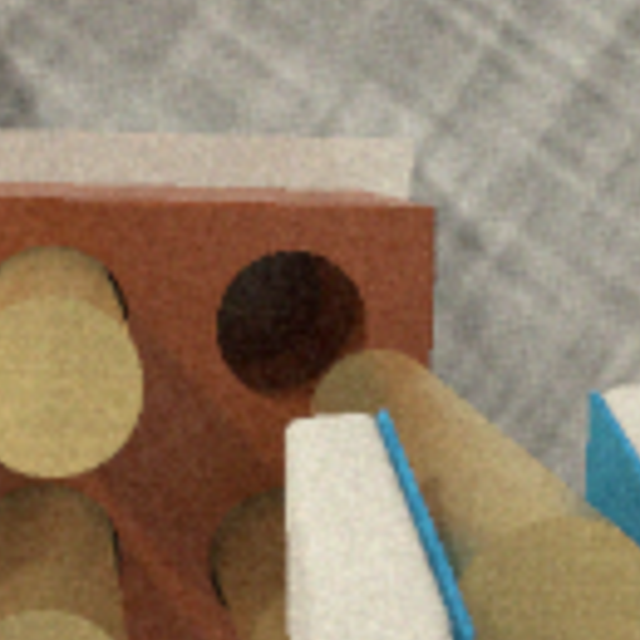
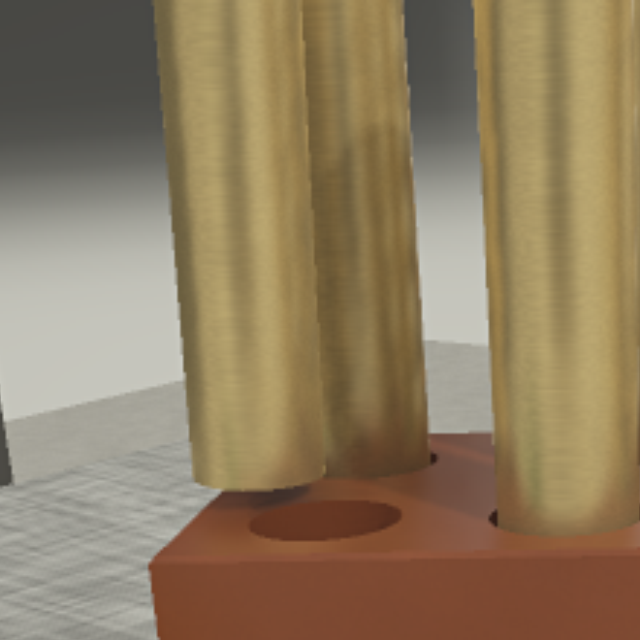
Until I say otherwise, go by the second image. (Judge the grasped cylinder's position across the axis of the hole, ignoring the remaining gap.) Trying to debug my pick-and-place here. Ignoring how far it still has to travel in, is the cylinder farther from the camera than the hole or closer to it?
Farther
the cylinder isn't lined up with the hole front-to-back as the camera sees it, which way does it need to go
forward, toward the camera
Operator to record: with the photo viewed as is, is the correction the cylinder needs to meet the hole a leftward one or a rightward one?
Rightward
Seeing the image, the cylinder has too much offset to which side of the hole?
The left
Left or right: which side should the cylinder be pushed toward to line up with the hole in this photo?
right
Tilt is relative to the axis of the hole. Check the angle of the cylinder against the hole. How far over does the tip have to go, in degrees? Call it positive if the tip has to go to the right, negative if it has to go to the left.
+2°
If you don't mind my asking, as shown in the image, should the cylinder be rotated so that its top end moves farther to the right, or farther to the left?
Its top end should move 2° farther to the left.
